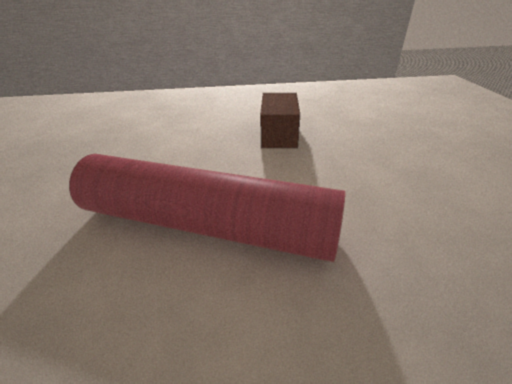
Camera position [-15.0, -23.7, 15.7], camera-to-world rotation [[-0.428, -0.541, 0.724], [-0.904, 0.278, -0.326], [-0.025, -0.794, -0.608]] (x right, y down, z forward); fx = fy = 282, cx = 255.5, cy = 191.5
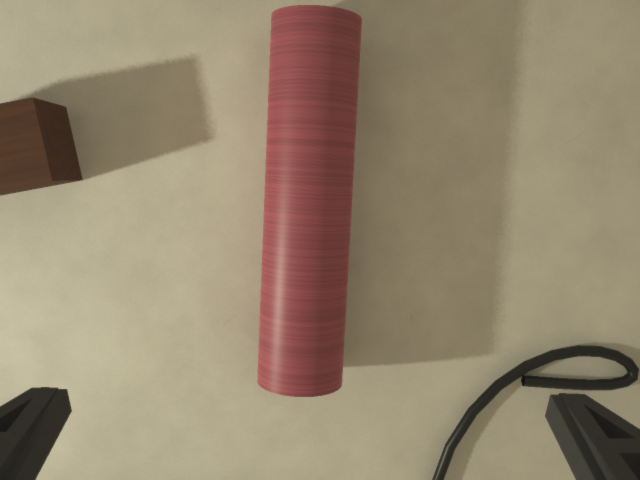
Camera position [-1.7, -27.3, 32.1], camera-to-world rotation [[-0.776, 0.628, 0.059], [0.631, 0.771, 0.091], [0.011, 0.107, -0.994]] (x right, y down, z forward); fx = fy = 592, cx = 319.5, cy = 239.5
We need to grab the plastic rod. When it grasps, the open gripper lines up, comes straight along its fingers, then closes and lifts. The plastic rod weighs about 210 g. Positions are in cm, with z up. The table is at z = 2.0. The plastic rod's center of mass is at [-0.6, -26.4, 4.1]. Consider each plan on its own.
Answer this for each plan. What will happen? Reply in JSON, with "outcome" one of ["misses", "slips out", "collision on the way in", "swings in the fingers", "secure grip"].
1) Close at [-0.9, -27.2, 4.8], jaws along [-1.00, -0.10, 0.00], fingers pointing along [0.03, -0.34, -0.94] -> {"outcome": "slips out"}
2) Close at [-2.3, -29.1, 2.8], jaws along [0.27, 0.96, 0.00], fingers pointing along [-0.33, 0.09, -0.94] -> {"outcome": "collision on the way in"}
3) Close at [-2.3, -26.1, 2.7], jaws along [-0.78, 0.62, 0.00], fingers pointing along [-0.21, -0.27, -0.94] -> {"outcome": "secure grip"}
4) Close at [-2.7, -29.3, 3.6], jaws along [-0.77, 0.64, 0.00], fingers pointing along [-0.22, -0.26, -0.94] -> {"outcome": "secure grip"}
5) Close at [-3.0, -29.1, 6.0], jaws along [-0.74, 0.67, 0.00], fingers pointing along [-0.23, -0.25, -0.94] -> {"outcome": "slips out"}
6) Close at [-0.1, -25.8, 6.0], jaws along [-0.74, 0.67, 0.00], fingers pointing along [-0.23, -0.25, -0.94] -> {"outcome": "slips out"}
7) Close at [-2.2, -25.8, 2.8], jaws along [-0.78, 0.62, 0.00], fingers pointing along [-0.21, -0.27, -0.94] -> {"outcome": "secure grip"}
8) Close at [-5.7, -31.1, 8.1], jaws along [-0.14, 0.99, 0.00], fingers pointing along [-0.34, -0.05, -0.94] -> {"outcome": "misses"}
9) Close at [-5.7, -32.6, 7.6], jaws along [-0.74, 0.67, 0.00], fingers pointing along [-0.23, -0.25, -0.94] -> {"outcome": "misses"}
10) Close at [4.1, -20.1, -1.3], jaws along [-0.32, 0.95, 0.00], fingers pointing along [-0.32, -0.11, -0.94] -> {"outcome": "collision on the way in"}
